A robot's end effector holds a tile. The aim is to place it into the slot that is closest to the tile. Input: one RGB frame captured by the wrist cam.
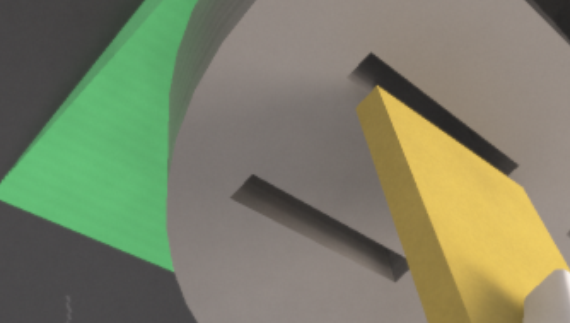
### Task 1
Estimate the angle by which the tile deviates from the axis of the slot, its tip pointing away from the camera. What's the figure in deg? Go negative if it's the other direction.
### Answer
0
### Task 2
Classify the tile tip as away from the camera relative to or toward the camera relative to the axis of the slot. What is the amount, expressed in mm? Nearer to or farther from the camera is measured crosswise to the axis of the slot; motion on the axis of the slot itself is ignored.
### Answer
Away, 5.0 mm
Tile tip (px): (445, 150)
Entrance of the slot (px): (440, 125)
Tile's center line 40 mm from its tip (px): (515, 296)
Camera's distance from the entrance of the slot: 14.2 cm
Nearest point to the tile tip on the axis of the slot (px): (442, 129)
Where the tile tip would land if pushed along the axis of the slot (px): (444, 147)
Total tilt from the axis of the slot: 0°
